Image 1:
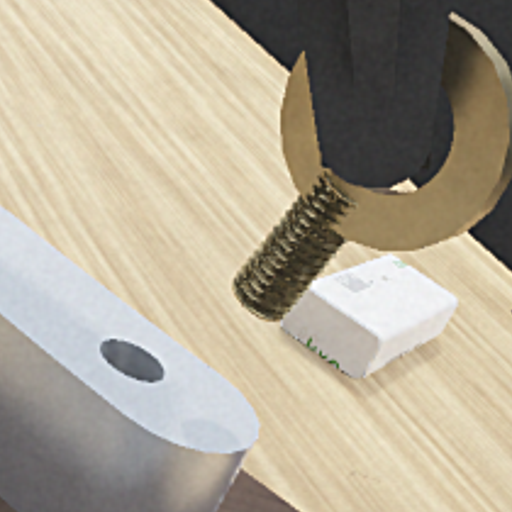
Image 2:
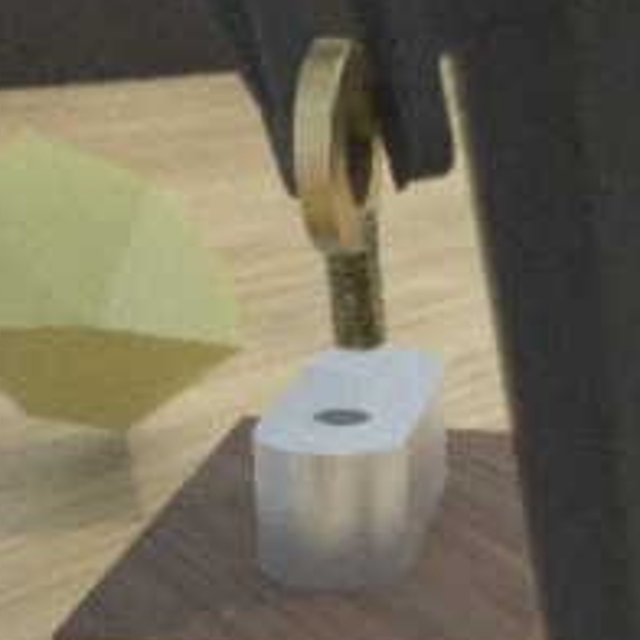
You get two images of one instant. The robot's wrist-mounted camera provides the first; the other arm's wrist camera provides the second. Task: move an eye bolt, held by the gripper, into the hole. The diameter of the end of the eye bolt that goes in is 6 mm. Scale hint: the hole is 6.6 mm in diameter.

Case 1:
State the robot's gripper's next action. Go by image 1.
Swing the eye bolt's back end 10° left and 6° to the far side, pivoting on its tip. Move the eye bolt 7.5 mm left and 1.0 mm to the near side. Then push it straight in.
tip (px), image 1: (256, 300)
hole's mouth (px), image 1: (132, 360)
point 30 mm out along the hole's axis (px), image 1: (277, 77)
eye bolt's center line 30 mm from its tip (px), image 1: (463, 45)
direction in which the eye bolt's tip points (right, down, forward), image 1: [-0.60, 0.75, 0.27]
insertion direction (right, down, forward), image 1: [-0.47, 0.87, 0.18]
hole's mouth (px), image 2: (341, 416)
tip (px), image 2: (360, 341)
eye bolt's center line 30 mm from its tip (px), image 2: (332, 60)
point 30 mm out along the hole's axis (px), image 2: (334, 147)
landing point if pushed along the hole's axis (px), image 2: (362, 436)
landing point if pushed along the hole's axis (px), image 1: (206, 393)
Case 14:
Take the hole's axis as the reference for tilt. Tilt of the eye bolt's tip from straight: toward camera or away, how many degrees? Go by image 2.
Away, 10°
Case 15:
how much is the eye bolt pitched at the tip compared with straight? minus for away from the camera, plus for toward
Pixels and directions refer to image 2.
-10°
